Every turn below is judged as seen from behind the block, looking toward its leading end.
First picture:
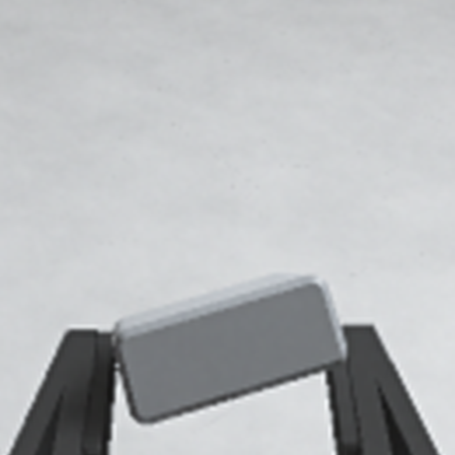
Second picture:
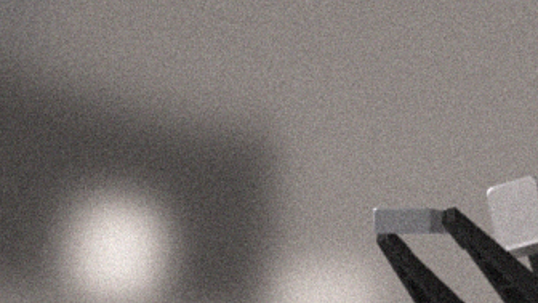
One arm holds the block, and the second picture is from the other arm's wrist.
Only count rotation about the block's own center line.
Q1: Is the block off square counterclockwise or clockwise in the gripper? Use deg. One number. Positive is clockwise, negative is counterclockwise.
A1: -15
